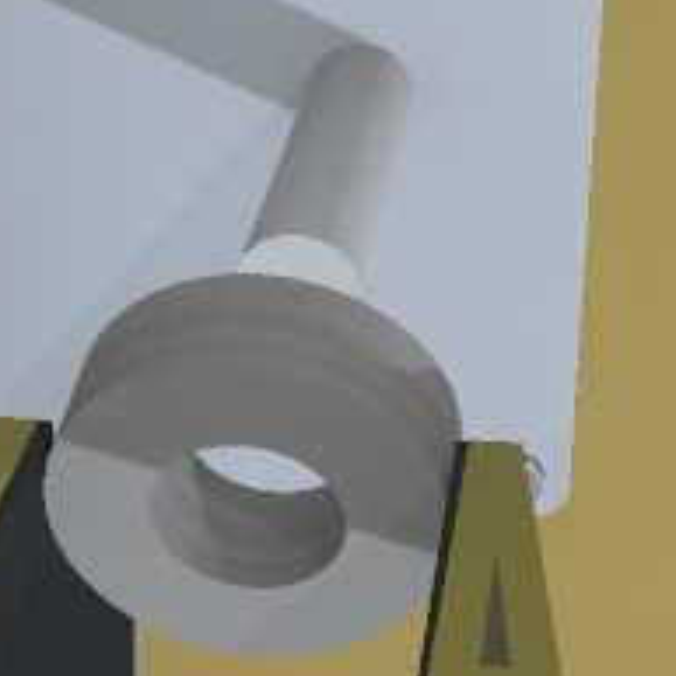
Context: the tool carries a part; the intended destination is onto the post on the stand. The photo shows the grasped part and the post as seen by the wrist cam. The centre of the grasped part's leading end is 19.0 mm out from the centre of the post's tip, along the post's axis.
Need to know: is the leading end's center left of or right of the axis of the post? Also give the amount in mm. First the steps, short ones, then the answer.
Leading end at (271, 423), post at (297, 291)
Gap along the axis ≈ 19.0 mm
Pushed straight on, it lands at (312, 292)
Its miss has a component of 15.3 px right
Scale that way ≈ 13.08 px/mm
Offset = 15.3 / 13.08 = 1.2 mm
So: Right, 1.2 mm
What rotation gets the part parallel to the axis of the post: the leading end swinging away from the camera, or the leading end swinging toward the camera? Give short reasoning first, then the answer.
Leading end at (271, 423)
10 mm back along its center line: (246, 525)
If it were straight, that would be at (245, 506)
The difference has a component of 19.7 px away from the camera
At about 12.47 px/mm, that's 19.7 / 12.47 = 1.6 mm
Its back end leans asin(1.6 / 10) = 9° that way, so its leading end points toward the camera
So: Away
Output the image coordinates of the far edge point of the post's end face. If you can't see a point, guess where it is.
(280, 342)
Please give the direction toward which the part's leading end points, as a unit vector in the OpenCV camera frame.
[0.04, -0.63, 0.78]
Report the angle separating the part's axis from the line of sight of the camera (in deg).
43 deg
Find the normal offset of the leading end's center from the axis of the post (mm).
1.2 mm
